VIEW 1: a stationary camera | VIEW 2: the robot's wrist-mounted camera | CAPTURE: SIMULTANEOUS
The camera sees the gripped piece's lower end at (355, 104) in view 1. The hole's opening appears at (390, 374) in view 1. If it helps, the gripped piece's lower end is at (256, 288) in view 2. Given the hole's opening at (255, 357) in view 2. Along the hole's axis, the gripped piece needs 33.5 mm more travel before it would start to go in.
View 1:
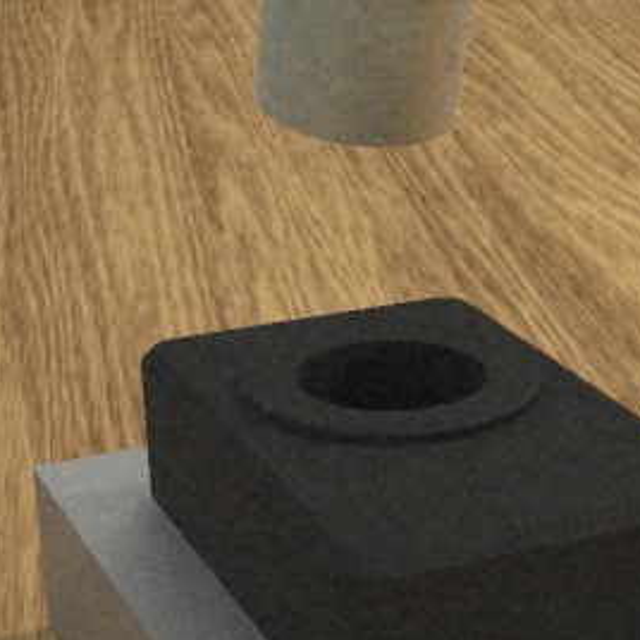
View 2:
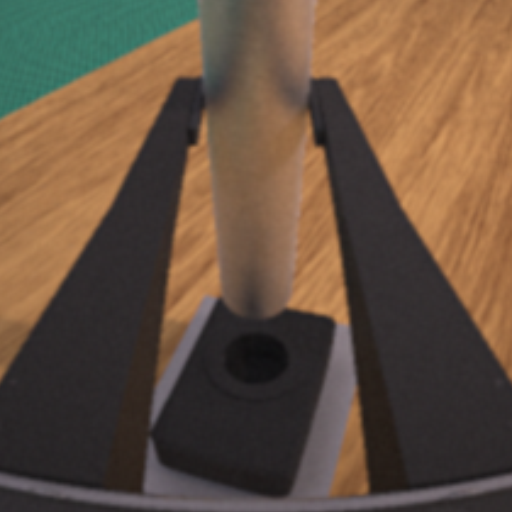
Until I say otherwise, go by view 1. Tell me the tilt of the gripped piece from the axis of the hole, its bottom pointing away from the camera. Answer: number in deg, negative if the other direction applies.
9
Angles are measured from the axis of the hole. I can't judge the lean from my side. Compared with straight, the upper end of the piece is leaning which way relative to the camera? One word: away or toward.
toward
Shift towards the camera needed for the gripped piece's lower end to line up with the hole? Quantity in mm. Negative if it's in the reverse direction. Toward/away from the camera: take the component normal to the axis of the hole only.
5
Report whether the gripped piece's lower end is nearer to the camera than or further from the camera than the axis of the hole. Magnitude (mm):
5 mm further
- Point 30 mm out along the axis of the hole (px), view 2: (255, 309)
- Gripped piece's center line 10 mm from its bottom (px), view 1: (364, 25)
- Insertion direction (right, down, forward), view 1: [0.01, 0.87, 0.49]
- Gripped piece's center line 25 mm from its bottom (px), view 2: (256, 249)
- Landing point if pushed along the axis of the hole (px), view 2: (256, 344)
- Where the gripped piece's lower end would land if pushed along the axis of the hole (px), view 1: (359, 359)
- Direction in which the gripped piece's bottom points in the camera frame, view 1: [-0.12, 0.78, 0.62]
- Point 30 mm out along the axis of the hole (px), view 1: (389, 143)
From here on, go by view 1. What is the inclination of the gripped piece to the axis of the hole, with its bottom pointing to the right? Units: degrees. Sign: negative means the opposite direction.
-7
